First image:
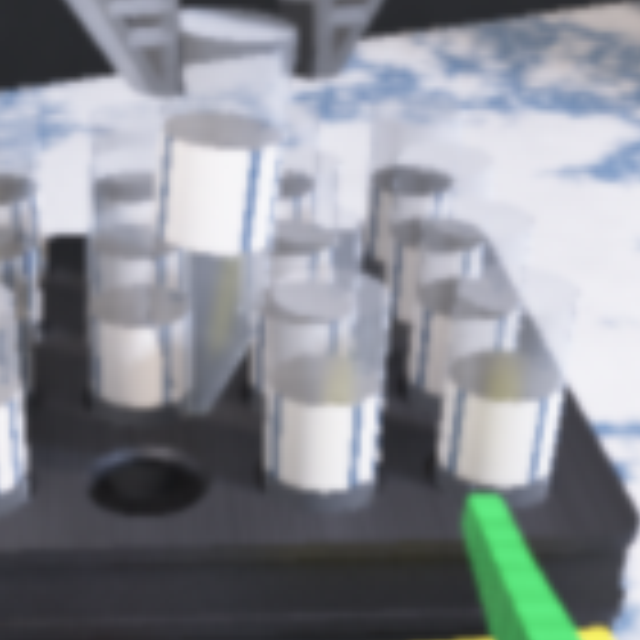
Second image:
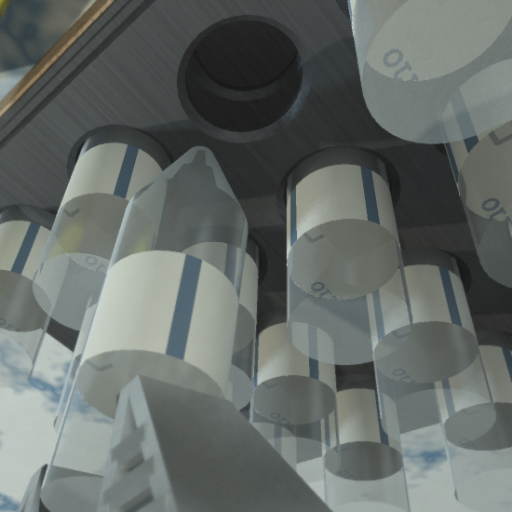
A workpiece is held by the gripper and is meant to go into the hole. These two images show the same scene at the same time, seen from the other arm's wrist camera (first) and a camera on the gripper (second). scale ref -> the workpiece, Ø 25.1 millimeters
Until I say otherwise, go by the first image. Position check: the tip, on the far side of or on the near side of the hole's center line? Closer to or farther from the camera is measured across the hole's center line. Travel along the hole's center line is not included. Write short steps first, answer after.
The first image: tip at (194,407), hole at (145,480)
The second image: tip at (200,157), hole at (242,83)
Let g be the gap along the axis, d the offset away from the first image's camera, and s the offset to the right in the first image
s ≈ 11.2 mm
In the first image it looks 16.0 mm out along the axis: 0.85 g + 0.53 d - 0.01 s = 16.0
In the second image it looks -7.9 mm across the axis (right is positive): 0.64 d - 0.77 s = -7.9
Solving: g = 18.2 mm, d = 1.1 mm
So: Far side
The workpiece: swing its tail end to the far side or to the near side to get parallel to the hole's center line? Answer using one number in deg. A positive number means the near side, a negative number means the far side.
2
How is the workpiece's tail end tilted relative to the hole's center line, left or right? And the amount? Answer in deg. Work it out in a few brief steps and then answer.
Tip at (194,407)
50 mm back along its center line: (216,191)
If it were straight, that would be at (195,193)
The difference has a component of 20.9 px right
At about 4.9 px/mm, that's 20.9 / 4.9 = 4.3 mm
Its tail end leans asin(4.3 / 50) = 5° that way, so its tip points left
So: Right, 5°
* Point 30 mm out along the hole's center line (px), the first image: (143,364)
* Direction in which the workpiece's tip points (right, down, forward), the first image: [-0.07, 0.84, 0.53]
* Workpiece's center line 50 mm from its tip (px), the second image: (161,335)
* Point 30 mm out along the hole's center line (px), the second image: (236,157)
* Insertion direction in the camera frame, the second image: [0.17, -0.75, 0.65]
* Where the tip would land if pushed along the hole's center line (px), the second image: (206,115)
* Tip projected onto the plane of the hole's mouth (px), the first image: (194,477)
